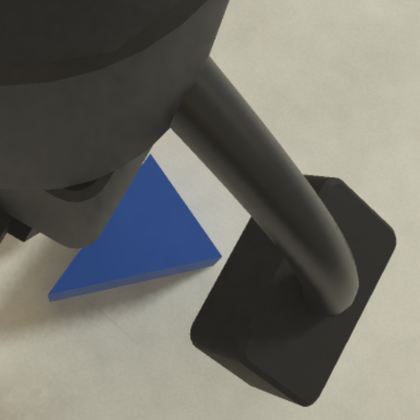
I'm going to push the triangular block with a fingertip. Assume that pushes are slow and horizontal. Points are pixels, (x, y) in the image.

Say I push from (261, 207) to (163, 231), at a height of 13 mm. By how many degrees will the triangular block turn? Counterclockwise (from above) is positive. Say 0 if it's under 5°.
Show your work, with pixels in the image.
In the image, it goes mostly left.
The center of mass is at (138, 239).
The push's line passes through the center of mass.
Pushing left, through the center of mass, slides it with almost no turn.
Answer: 0
